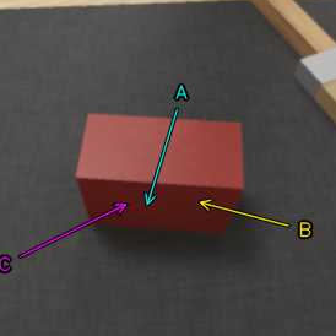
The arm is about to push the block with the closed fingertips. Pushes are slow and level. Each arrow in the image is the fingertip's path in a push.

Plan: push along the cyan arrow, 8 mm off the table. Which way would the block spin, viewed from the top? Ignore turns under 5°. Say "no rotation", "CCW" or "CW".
CCW
